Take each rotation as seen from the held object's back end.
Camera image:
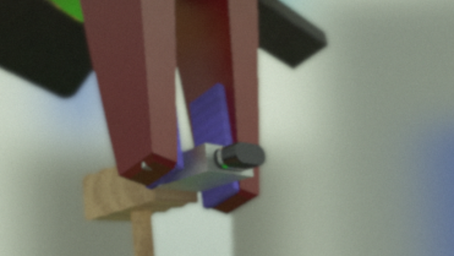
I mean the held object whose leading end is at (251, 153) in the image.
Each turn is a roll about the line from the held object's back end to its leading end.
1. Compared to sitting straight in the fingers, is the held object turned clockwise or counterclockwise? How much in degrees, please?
clockwise, 13 degrees
